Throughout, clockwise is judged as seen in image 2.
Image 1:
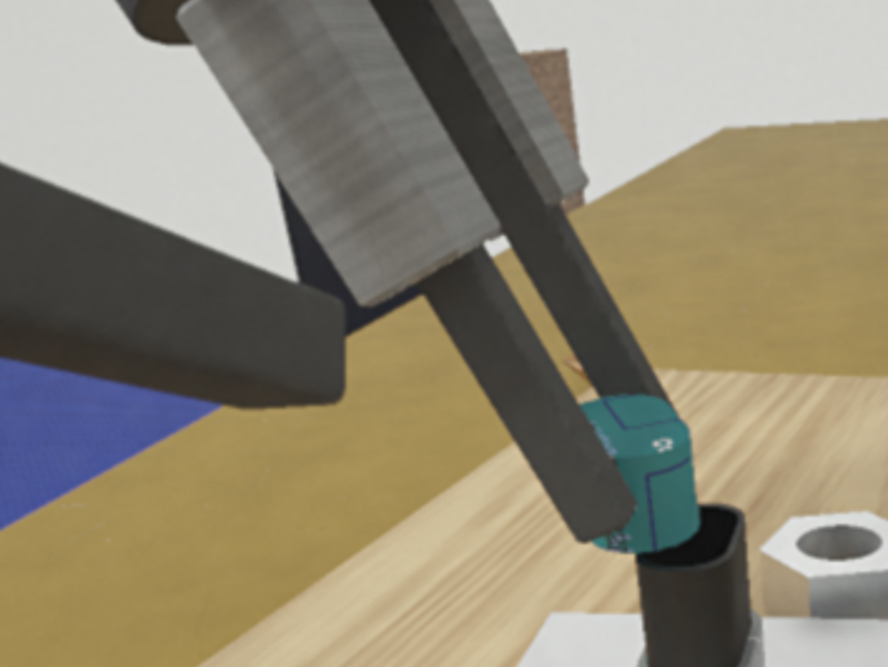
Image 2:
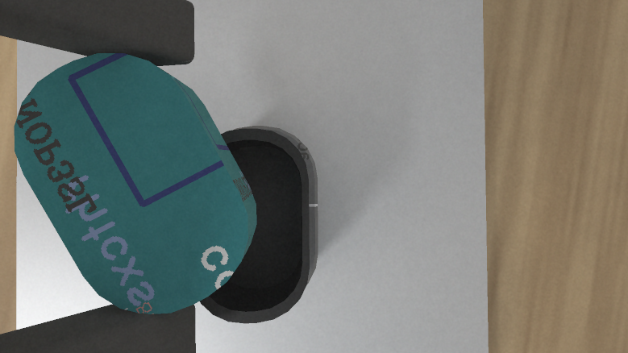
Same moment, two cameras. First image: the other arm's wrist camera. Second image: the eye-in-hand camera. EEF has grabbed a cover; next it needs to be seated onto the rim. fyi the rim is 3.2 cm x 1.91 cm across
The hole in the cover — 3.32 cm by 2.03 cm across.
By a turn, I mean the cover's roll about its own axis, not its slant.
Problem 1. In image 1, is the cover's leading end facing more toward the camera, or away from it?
away

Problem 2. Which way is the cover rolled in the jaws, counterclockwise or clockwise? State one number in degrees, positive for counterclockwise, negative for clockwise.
28
